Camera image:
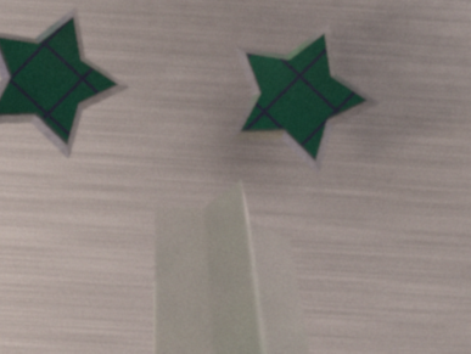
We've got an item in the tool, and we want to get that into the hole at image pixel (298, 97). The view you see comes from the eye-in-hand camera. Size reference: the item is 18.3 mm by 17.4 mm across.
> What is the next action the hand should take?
Swing the item's back end 10 degrees left and 10 degrees toward the camera, pivoting on its leading end. Move the item 7.1 mm right and 15.4 mm toward the camera. Then push it straight in.
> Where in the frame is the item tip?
[215, 242]
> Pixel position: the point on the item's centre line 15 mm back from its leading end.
[221, 314]
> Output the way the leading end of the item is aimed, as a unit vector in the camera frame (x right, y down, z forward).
[-0.16, -0.30, 0.94]
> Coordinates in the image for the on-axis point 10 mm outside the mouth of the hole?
[295, 118]
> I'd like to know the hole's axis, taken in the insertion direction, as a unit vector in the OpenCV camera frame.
[-0.02, -0.11, 0.99]
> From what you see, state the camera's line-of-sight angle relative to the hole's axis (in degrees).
16
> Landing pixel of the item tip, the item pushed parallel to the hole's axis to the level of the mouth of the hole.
[229, 190]
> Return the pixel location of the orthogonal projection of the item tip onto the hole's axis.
[292, 138]
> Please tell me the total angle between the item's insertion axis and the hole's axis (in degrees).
14
